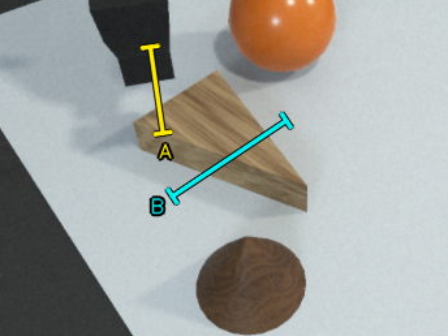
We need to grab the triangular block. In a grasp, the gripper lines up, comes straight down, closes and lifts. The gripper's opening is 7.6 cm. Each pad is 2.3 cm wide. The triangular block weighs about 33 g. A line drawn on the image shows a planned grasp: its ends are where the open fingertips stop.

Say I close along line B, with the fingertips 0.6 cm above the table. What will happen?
It's held firmly, and lifts cleanly.
